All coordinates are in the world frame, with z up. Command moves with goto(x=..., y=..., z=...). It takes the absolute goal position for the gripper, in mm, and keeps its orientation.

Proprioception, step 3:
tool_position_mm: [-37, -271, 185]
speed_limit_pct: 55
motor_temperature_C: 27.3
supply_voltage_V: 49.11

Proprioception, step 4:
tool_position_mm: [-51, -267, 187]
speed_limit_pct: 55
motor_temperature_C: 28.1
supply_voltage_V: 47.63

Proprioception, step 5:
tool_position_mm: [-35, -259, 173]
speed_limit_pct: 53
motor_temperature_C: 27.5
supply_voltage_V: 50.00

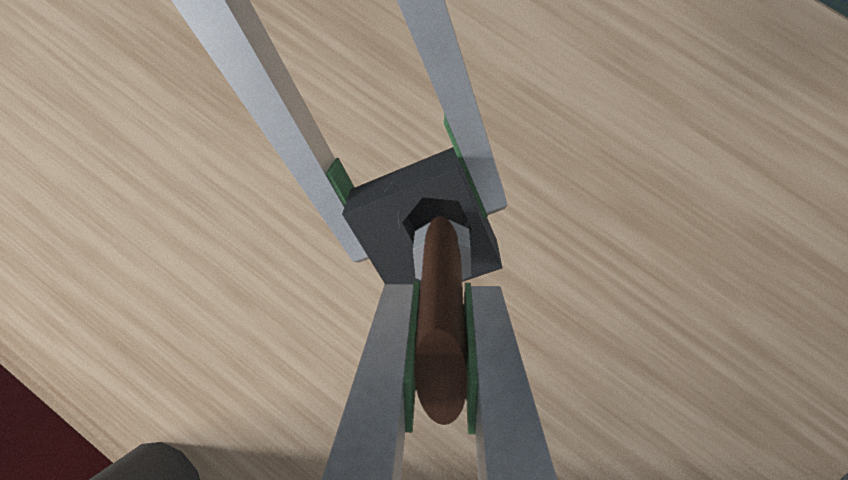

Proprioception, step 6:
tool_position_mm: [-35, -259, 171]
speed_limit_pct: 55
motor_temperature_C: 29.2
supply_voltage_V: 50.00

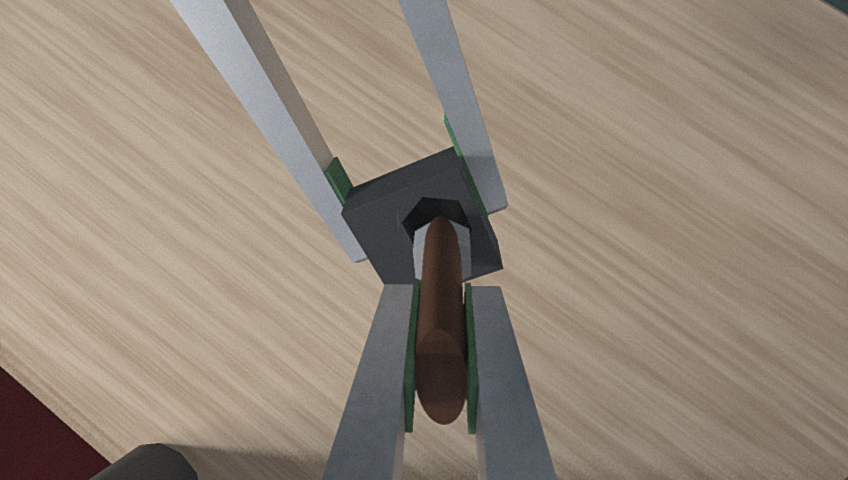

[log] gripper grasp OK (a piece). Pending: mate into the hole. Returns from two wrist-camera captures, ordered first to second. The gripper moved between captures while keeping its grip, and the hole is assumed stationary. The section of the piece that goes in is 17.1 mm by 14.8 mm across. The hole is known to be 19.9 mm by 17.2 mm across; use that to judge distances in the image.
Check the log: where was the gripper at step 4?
[-51, -267, 187]
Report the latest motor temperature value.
29.2 C
